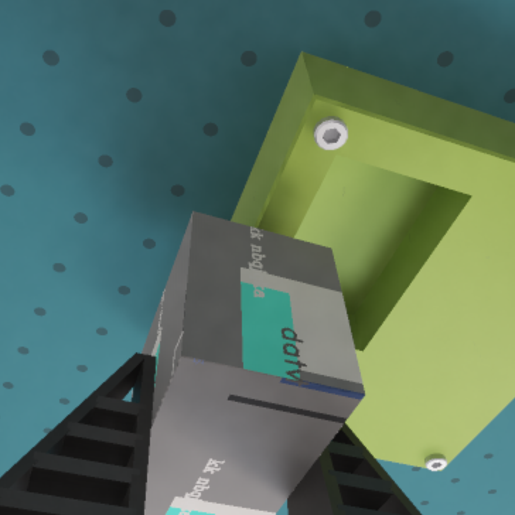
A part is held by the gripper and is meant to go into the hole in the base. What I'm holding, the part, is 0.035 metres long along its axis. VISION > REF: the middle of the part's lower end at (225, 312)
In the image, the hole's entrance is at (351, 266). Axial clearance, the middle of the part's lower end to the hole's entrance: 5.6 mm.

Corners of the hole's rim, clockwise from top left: (336, 154), (472, 195), (363, 351), (249, 325)
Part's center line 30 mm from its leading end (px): (225, 438)
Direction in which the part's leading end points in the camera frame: [-0.01, -0.60, 0.80]
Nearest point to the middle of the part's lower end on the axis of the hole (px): (356, 284)
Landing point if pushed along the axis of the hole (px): (225, 293)
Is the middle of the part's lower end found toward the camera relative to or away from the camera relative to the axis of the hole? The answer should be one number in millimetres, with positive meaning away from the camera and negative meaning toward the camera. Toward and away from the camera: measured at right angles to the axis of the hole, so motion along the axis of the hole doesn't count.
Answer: 4
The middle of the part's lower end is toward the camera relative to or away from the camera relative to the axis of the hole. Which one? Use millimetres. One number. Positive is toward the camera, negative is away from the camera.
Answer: -4
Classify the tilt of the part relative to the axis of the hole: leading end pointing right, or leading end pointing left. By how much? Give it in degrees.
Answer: 0°
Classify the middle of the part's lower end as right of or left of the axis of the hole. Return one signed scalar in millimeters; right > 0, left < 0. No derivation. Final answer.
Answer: -28
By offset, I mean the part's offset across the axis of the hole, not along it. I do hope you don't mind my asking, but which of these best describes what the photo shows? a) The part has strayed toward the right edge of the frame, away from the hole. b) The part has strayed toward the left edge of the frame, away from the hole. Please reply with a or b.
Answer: b
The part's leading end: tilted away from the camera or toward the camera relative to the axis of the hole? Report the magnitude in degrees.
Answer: 0°
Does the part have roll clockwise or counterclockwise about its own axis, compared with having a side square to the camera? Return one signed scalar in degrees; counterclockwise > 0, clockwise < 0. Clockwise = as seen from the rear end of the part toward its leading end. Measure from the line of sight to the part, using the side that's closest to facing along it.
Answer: -18
